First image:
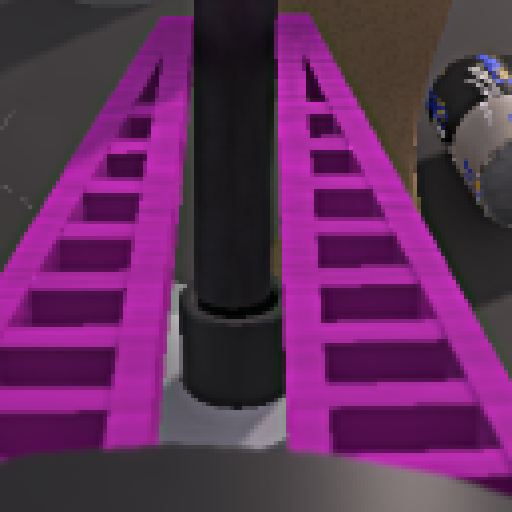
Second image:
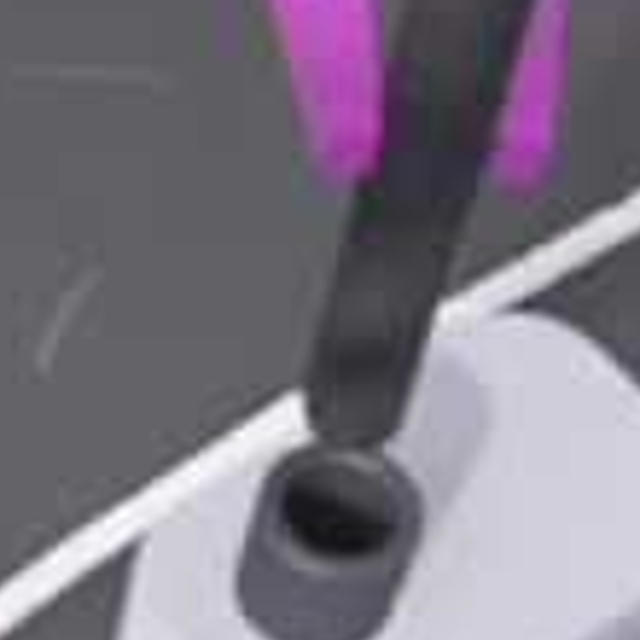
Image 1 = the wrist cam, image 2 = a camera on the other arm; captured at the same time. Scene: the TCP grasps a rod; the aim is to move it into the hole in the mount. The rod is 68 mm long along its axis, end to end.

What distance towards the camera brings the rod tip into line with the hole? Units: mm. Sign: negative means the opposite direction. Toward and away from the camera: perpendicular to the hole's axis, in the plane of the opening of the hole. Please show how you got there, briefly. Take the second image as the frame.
The second image: bottom at (352, 408), hole at (341, 505)
The first image: bottom at (232, 288), hole at (236, 295)
Let g be the gap along the axis, d the offset away from the second image's camera, and s the offset to the right in the second image
s ≈ -1.9 mm
In the second image it looks 8.3 mm out along the axis: 0.63 g + 0.78 d = 8.3
In the first image it looks 0.8 mm out along the axis: 0.86 g - 0.48 d + 0.17 s = 0.8
Solving: g = 5.0 mm, d = 6.6 mm
=> 6.6
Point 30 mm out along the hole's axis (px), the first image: (232, 86)
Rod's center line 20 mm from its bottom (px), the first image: (233, 146)
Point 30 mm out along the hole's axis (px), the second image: (417, 280)
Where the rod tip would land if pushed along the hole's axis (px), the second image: (340, 443)
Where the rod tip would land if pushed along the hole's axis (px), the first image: (233, 322)
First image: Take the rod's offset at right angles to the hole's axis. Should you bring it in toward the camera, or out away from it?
Out away from it
